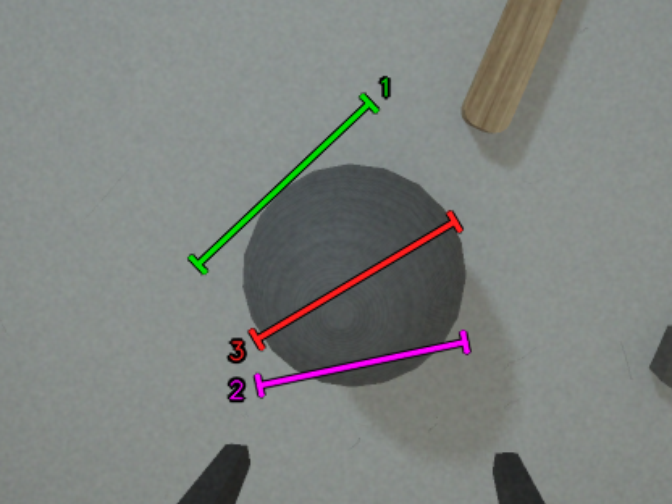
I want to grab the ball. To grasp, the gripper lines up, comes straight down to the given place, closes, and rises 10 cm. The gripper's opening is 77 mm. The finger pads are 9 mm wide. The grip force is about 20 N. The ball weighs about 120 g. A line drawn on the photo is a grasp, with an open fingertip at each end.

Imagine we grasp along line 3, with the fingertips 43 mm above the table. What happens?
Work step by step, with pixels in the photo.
Open fingertips: (256, 339) and (454, 221)
Way in: clear.
The fingers overlap it by 30 mm from their tips.
Width at the pads: 70 mm
Once gripped, the pads press on it about 10° from head-on.
Weight: about 120 g
Center of mass: (354, 275), 1 mm horizontally from the middle of where it's gripped
The pads can hold that.
Answer: It's held firmly, and lifts cleanly.
